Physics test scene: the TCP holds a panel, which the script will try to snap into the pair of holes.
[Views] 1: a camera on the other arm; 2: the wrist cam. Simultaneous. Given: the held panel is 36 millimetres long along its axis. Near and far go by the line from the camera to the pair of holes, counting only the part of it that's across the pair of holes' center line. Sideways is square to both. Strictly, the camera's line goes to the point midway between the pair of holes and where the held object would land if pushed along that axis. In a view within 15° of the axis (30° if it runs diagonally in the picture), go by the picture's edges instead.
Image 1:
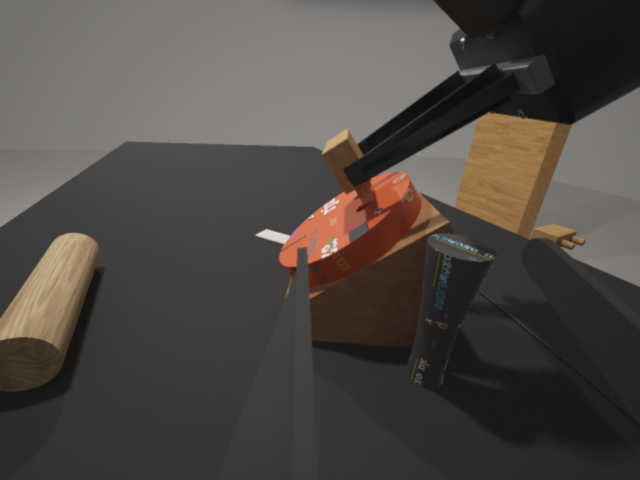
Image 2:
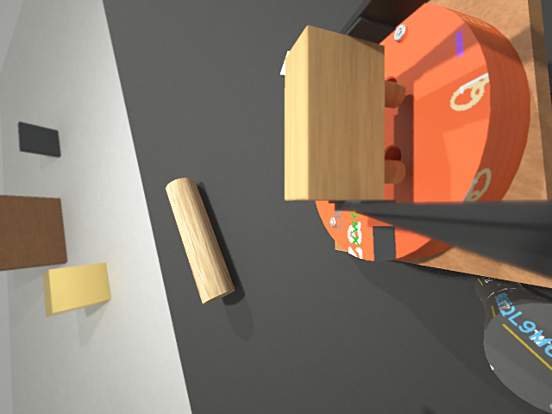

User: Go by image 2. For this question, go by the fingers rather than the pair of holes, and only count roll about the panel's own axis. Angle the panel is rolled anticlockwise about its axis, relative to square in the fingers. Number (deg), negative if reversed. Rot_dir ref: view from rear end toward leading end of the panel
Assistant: 0.0
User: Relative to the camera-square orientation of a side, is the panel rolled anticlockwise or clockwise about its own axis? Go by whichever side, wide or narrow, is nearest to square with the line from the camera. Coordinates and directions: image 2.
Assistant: Anticlockwise
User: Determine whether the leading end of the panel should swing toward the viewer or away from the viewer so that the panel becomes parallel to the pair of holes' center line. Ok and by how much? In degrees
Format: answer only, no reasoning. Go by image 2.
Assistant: 1.1 degrees toward
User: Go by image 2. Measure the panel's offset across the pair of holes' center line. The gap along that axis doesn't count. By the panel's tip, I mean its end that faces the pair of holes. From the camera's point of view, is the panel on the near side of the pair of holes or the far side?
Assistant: The near side.
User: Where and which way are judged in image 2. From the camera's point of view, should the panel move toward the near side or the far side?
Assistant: Toward the far side.
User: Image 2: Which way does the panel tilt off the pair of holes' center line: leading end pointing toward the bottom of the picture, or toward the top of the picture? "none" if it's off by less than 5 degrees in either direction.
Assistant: none
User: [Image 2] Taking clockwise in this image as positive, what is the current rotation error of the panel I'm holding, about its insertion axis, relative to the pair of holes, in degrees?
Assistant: +4.1°
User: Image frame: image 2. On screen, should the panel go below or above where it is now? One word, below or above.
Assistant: above
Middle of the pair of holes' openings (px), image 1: [360, 201]
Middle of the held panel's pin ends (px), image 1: [368, 194]
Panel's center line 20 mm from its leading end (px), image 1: [350, 165]
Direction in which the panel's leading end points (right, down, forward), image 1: [0.54, 0.78, 0.32]
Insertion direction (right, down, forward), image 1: [0.56, 0.77, 0.32]
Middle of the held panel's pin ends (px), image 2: [397, 134]
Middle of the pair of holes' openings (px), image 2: [389, 123]
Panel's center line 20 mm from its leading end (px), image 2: [344, 127]
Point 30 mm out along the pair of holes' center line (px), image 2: [311, 113]
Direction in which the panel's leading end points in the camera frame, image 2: [0.94, 0.00, 0.33]
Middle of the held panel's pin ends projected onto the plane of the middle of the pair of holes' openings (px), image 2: [404, 135]
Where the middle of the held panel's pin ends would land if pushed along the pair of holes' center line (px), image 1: [370, 198]
